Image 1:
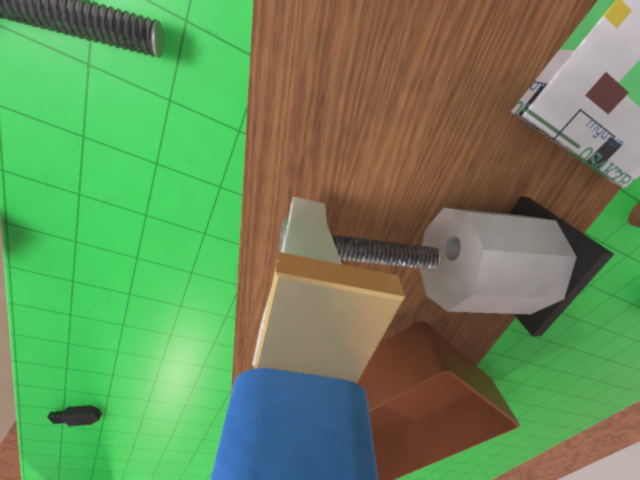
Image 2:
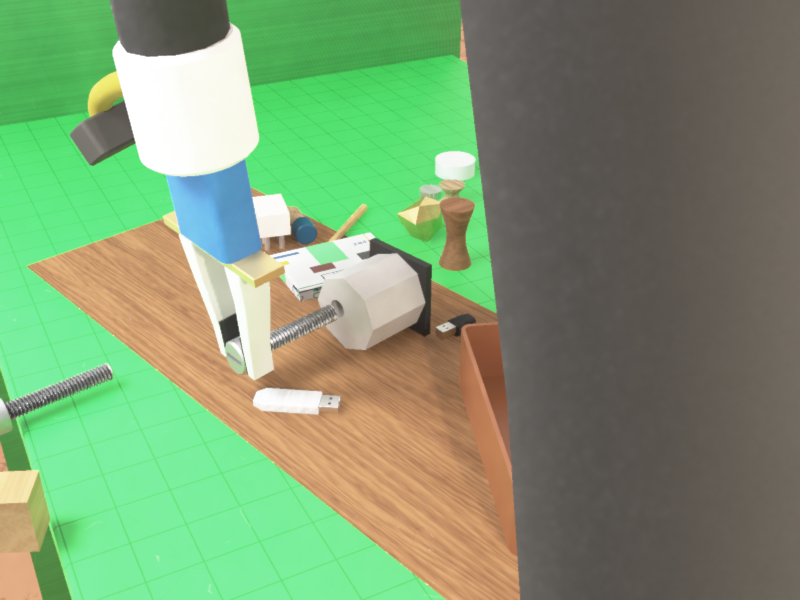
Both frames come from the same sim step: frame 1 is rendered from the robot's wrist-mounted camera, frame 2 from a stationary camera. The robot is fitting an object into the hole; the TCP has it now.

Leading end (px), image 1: (434, 258)
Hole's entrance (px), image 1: (452, 247)
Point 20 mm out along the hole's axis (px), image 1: (416, 245)
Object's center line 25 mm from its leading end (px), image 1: (388, 253)
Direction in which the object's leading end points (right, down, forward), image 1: [0.98, 0.12, 0.19]
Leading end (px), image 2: (332, 312)
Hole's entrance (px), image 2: (337, 308)
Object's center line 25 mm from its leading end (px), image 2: (302, 326)
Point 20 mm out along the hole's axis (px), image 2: (314, 319)
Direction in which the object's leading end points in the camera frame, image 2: [0.74, -0.36, 0.57]
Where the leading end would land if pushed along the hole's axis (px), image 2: (342, 307)
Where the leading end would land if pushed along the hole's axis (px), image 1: (451, 260)
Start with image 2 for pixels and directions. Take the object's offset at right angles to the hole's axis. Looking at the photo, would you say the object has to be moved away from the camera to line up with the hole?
Yes
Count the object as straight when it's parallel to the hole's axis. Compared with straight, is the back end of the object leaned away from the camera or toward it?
Away from the camera
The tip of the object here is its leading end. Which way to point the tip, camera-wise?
Away from the camera.
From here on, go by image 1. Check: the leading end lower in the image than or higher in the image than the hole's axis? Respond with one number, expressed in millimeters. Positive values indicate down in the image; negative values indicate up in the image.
6
